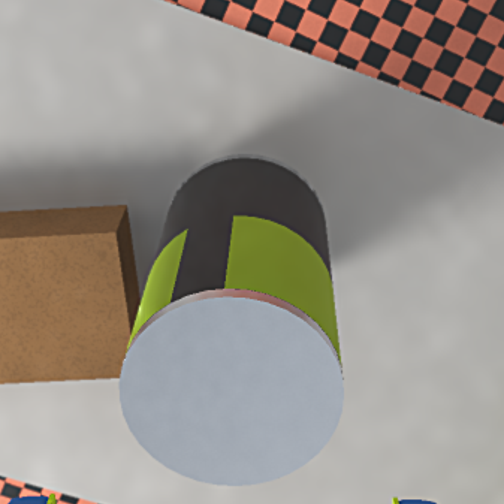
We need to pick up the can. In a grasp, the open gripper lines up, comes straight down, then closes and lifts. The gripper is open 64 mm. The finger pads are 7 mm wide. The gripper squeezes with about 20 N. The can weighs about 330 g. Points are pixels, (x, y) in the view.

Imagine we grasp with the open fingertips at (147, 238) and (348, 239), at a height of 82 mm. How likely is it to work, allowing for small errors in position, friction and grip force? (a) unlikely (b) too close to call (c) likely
a
